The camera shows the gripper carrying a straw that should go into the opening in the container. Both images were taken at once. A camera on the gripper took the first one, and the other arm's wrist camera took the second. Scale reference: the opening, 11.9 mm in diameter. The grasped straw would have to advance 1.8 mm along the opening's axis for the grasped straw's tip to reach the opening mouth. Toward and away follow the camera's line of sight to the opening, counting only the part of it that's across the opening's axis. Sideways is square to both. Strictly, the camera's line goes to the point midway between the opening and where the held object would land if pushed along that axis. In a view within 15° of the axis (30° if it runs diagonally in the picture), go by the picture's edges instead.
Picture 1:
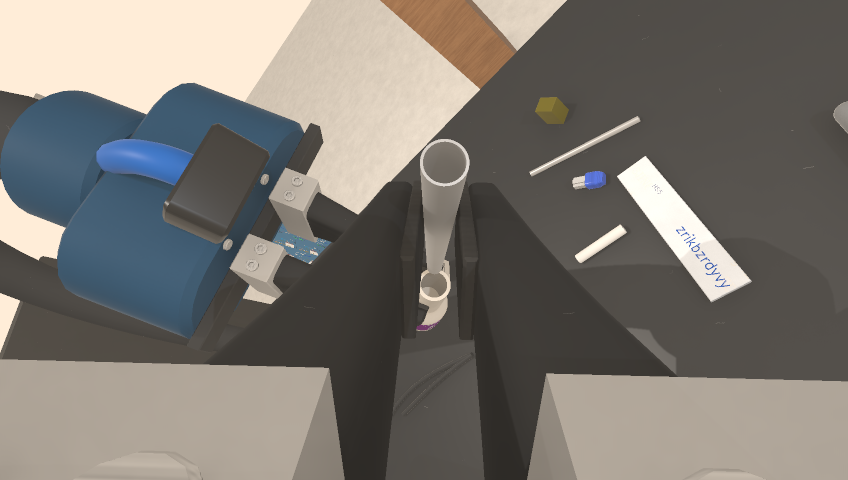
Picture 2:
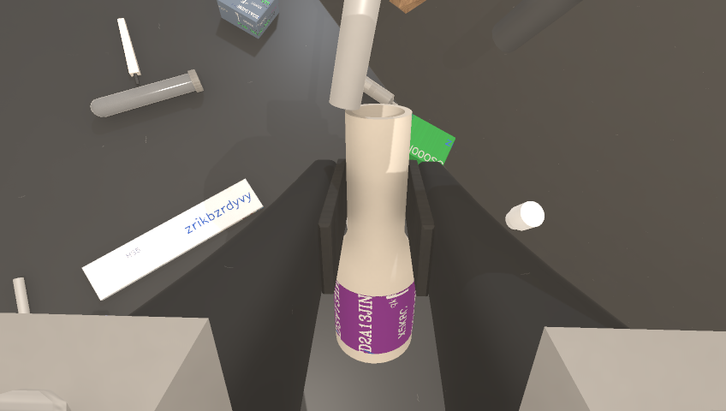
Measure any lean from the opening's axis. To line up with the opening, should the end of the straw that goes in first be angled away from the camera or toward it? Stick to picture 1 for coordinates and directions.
toward

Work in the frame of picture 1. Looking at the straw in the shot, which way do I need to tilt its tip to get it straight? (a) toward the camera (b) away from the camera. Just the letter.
a
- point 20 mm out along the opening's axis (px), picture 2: (380, 9)
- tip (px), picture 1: (434, 266)
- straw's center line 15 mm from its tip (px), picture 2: (357, 29)
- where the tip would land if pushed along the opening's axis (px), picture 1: (434, 267)

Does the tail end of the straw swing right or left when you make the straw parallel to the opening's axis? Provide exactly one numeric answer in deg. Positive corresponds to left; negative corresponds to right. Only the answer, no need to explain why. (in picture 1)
-1

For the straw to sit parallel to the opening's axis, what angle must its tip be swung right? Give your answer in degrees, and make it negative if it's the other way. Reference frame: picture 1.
-1
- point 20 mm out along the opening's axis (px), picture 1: (439, 272)
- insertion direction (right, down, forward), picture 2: [-0.01, 0.88, 0.47]
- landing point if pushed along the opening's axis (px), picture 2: (344, 113)
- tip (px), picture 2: (344, 104)
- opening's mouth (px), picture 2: (378, 110)

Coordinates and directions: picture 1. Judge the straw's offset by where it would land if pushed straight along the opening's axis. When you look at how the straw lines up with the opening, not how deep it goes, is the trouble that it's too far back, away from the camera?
Yes

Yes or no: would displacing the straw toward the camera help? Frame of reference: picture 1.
Yes
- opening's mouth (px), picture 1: (434, 284)

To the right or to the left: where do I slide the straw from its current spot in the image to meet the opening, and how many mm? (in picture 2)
To the right, 7 mm

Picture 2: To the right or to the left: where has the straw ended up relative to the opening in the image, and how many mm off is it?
To the left, 7 mm
